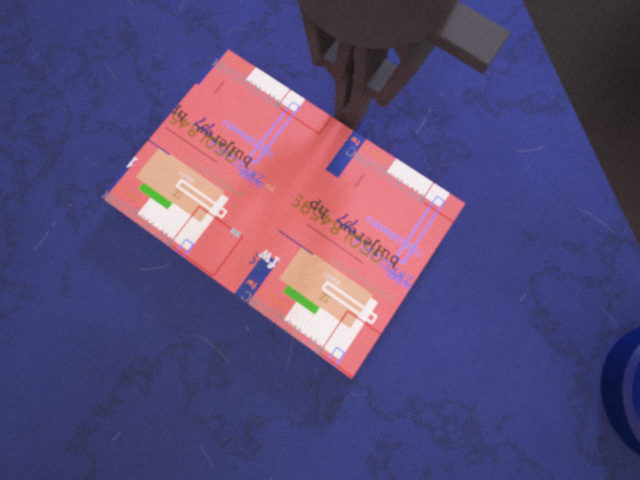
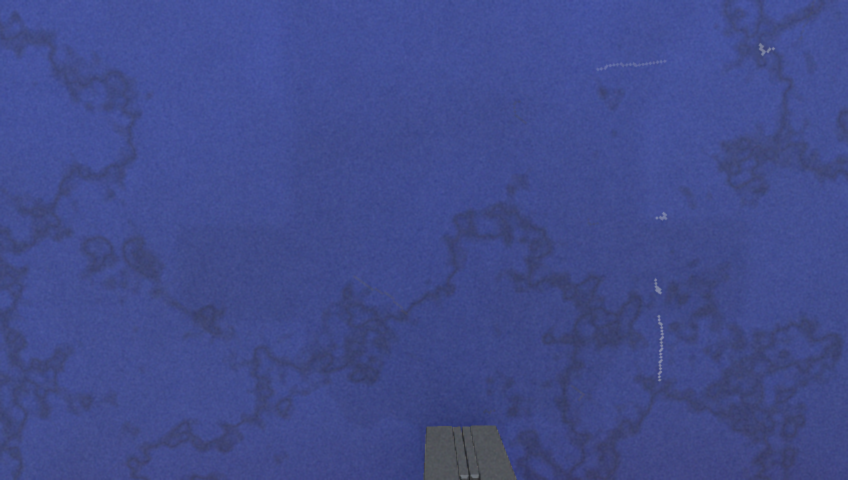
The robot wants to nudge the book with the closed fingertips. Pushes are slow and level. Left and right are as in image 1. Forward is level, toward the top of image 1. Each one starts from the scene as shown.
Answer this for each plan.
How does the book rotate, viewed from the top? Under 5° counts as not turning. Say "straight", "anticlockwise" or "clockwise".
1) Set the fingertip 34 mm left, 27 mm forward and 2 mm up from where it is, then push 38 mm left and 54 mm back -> anticlockwise
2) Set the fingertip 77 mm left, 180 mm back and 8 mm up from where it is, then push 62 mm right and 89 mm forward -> anticlockwise
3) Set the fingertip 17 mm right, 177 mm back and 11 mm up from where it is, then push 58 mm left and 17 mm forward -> clockwise
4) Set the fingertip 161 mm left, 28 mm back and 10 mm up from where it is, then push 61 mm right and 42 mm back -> anticlockwise
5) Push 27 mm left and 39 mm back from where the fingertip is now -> straight
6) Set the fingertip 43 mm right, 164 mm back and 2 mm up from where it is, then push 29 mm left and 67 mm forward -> anticlockwise
